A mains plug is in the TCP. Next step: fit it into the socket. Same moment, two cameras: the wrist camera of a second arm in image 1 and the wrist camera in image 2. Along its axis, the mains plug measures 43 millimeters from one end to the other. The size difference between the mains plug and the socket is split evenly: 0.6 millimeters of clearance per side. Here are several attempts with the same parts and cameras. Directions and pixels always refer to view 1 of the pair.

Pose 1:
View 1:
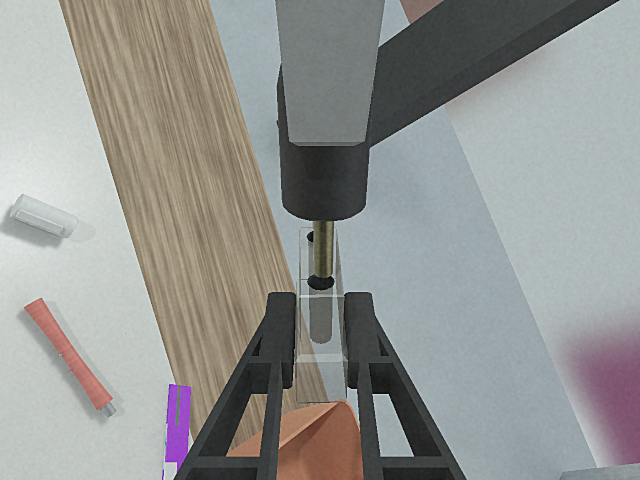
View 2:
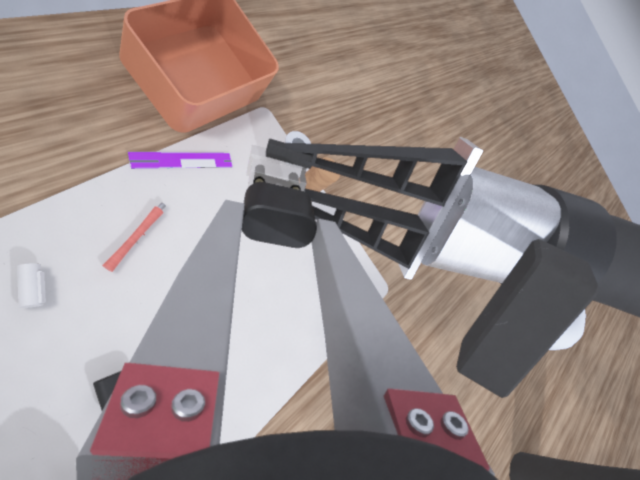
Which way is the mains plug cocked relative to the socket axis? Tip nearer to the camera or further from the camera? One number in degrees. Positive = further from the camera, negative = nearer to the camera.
0

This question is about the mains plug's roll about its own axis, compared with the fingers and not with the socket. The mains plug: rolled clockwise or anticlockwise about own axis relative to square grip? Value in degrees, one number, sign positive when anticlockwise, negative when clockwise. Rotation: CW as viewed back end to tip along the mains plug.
0

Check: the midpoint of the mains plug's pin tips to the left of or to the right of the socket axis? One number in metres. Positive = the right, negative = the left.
0.0006

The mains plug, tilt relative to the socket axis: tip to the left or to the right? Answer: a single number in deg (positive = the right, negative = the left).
0

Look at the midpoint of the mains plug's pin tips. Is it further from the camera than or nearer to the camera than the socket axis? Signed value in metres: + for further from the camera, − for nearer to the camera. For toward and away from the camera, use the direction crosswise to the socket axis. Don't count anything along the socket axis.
0.0000
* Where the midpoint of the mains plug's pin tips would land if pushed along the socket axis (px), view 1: (321, 257)

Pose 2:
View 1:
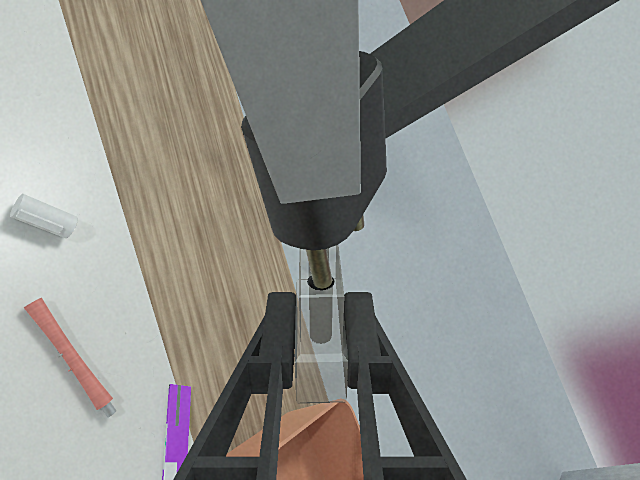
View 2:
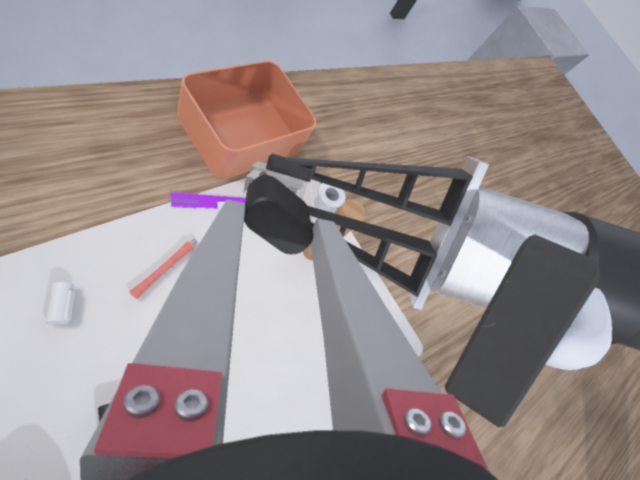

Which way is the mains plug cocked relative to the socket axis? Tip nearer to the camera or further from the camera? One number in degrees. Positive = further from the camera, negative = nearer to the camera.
12

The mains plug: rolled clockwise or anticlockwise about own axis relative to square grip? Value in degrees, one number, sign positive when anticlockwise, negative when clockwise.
-28

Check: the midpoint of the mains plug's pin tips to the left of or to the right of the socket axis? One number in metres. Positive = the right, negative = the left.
0.0050

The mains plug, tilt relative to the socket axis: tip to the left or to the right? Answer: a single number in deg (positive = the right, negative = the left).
8

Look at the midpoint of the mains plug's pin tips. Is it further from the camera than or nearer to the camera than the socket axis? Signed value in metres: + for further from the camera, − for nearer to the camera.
-0.0025
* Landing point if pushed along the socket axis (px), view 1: (340, 263)

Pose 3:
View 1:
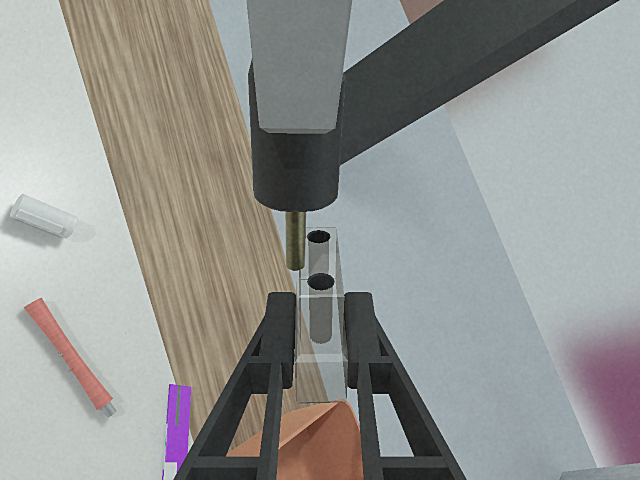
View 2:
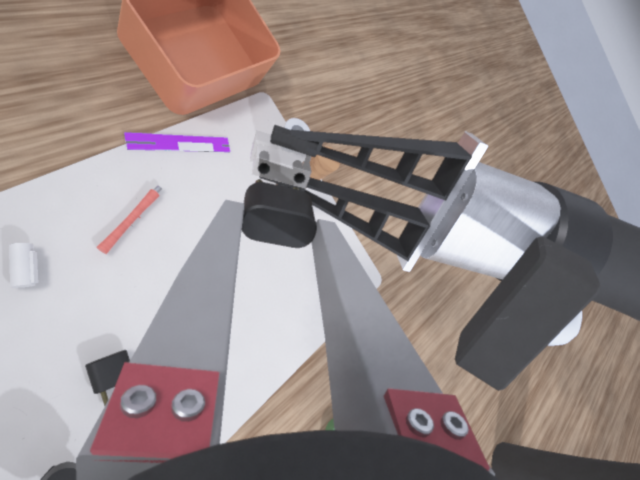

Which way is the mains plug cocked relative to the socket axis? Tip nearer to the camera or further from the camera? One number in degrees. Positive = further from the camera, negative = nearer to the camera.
-1

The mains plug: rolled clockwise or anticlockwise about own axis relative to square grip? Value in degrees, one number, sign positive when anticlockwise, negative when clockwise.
0

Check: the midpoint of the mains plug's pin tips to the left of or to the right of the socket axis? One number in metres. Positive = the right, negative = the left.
-0.0062

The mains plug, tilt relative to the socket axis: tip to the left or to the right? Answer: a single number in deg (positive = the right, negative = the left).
-2

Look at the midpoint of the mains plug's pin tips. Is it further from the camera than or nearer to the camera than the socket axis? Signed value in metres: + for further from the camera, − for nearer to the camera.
0.0007
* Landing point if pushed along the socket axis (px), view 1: (294, 256)

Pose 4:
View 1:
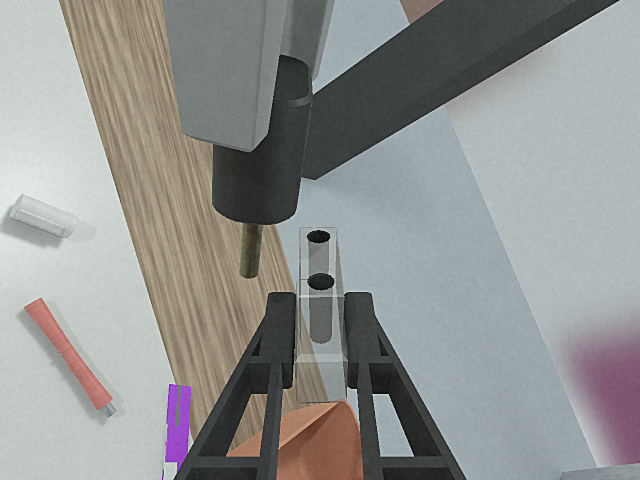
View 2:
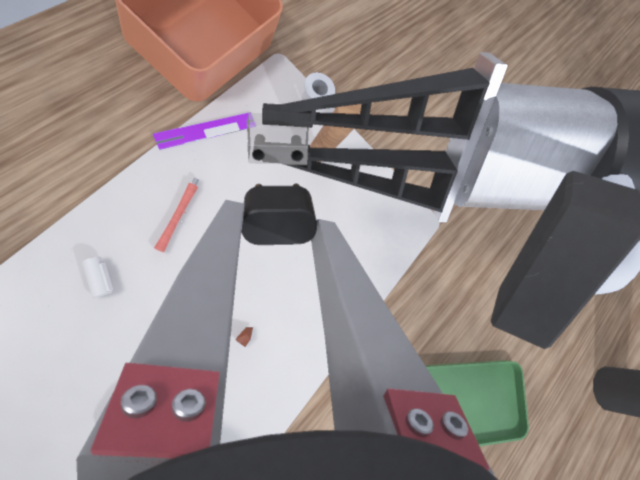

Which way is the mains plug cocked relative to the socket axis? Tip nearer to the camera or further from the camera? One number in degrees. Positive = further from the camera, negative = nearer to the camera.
2

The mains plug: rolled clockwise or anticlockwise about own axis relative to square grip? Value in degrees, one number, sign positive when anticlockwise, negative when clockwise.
14

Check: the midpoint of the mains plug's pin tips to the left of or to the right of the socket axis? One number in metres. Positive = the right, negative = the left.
-0.0165

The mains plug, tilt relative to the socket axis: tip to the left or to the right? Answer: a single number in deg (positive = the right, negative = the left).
-9
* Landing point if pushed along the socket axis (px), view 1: (253, 257)

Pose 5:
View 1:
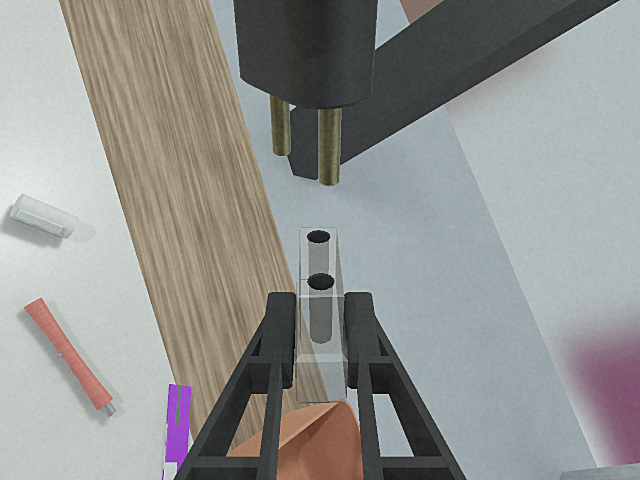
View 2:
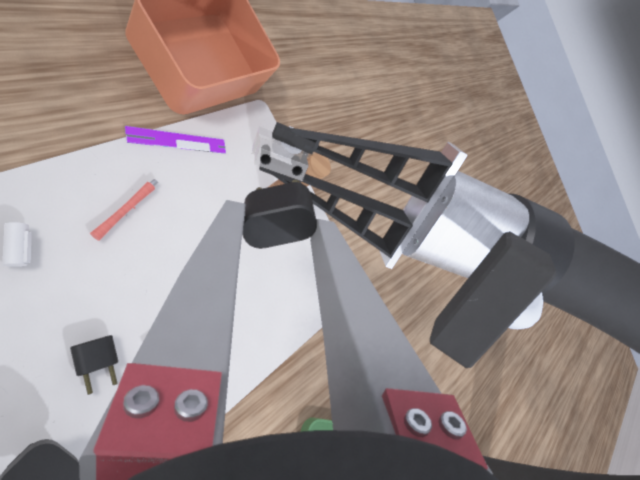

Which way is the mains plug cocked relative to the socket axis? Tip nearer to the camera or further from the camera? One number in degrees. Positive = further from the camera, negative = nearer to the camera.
0

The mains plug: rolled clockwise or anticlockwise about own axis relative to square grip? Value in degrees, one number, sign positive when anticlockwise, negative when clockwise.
26

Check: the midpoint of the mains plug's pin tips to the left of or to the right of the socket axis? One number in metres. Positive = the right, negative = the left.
-0.0035

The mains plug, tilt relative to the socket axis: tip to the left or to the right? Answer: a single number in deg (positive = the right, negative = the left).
0

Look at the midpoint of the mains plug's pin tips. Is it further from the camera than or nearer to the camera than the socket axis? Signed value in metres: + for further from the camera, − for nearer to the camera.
0.0017
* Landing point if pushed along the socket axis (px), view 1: (305, 253)
